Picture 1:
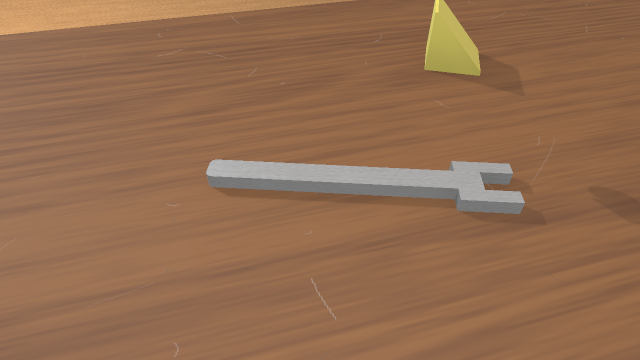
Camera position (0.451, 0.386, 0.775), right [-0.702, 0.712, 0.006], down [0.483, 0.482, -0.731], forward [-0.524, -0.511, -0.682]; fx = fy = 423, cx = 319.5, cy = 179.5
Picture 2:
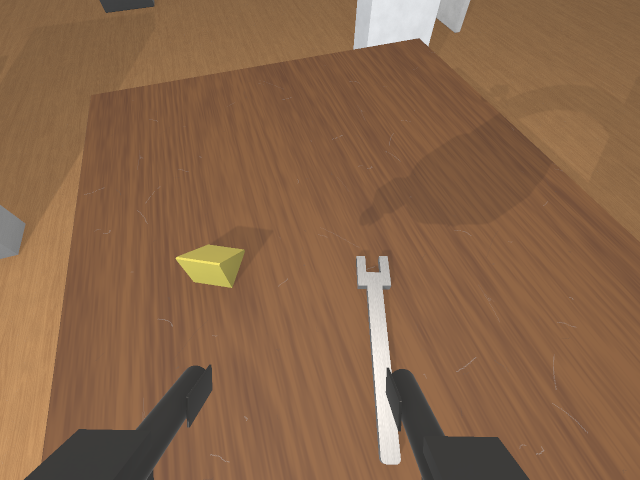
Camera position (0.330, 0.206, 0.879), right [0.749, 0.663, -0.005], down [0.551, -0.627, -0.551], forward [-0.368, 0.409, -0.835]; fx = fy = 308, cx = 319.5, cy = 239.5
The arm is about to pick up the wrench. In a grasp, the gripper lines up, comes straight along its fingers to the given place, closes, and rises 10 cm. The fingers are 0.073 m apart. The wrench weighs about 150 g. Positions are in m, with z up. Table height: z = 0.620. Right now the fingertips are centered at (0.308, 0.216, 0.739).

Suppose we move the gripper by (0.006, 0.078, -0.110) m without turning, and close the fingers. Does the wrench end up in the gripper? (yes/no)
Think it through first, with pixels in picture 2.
Open fingertips: (333, 329) and (423, 330)
Their height above the table: 0.010 m
Way in: clear.
The fingers overlap it by 0.002 m from their tips.
Width at the pads: 0.012 m
Once gripped, the pads press on it head-on.
Weight: about 150 g
Center of mass: (378, 333)
The pads can hold that.
Answer: yes

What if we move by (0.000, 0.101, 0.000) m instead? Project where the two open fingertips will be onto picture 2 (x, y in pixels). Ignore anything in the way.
(358, 230) and (491, 231)

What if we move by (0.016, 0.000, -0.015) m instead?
(245, 409) and (410, 412)

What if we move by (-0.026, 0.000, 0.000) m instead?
(177, 336) and (338, 339)

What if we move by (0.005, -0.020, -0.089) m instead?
(234, 433) and (350, 435)
